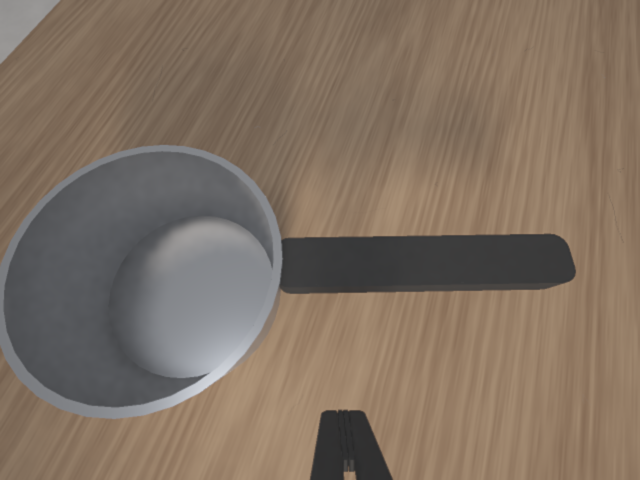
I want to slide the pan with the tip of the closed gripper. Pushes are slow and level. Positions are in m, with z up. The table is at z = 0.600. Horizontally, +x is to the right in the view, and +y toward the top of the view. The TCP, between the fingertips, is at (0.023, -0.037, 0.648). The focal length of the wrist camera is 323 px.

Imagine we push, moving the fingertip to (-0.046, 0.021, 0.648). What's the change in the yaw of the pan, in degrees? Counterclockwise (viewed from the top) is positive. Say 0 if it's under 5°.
0

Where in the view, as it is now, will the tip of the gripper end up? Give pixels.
(185, 268)

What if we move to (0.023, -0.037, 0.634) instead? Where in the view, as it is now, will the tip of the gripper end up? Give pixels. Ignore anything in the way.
(340, 409)

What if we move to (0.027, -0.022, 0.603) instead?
(343, 369)

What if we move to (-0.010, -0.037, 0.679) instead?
(239, 431)
